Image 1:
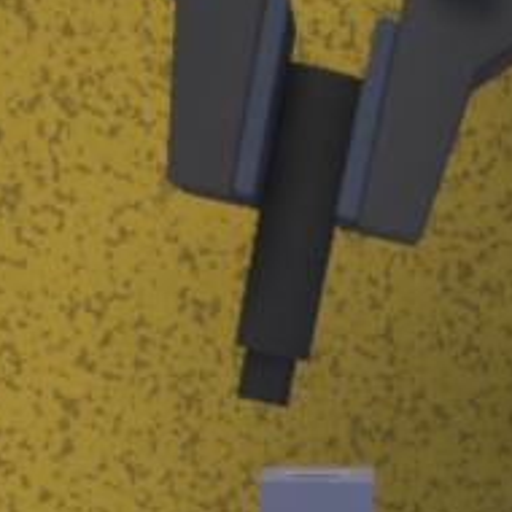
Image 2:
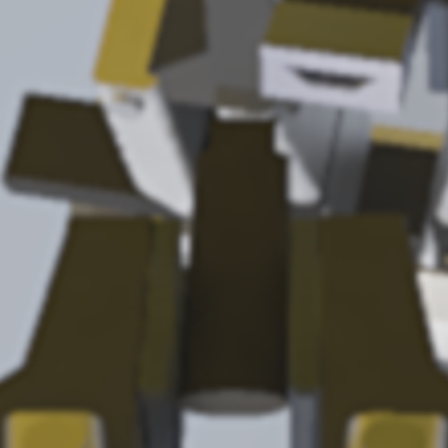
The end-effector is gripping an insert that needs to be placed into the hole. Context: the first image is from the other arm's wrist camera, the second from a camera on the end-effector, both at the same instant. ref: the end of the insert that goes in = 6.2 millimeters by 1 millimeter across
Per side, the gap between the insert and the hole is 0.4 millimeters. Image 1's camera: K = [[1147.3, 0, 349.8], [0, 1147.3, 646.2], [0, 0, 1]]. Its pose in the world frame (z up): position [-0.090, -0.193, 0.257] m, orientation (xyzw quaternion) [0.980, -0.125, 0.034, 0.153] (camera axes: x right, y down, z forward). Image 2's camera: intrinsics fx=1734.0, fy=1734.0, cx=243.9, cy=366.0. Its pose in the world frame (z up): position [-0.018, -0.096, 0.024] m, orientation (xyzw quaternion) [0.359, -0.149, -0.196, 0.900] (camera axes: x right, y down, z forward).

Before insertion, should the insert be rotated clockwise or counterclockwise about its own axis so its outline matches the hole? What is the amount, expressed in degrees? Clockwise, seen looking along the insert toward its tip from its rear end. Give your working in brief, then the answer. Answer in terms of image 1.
Across its tip, its midline runs from [236, 396] to [286, 408]
Matched to the hole, that would run from [236, 396] to [286, 408]
So it's rolled about 0°
Answer: 0 deg
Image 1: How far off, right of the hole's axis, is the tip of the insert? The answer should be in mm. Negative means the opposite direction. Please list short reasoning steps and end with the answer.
Tip at [261, 402], hole at [316, 474]
Gap along the axis ≈ 8.2 mm
Pushed straight in, it lands at [263, 470]
Its miss has a component of 52.8 px left
Scale that way ≈ 8.36 px/mm
Offset = 52.8 / 8.36 = 6.3 mm
Answer: -6.3
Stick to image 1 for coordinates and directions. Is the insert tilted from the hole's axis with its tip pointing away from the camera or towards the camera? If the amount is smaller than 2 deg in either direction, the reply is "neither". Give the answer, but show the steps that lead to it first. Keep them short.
If it were straight, the insert would be seen about 78° from end-on
It's seen about 85° from end-on
Its rear end leans 85 - 78 = 7° away from the camera, so its tip points towards the camera
Answer: towards
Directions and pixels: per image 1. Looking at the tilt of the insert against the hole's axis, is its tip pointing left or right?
left
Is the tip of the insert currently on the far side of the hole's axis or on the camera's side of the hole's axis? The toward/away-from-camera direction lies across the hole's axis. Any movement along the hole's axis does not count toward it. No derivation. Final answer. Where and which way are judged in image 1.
far side
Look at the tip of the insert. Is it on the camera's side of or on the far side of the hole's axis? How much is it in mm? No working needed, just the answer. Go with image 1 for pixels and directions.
far side, 1.9 mm
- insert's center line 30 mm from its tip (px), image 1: [314, 131]
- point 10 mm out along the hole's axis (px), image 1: [315, 390]
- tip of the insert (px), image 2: [244, 120]
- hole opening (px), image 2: [330, 80]
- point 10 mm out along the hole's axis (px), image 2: [308, 155]
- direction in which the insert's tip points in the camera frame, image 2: [0.03, -0.71, 0.70]
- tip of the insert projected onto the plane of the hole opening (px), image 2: [264, 59]
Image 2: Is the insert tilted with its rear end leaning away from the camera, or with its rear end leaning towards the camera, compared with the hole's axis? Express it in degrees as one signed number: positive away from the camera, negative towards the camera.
-11
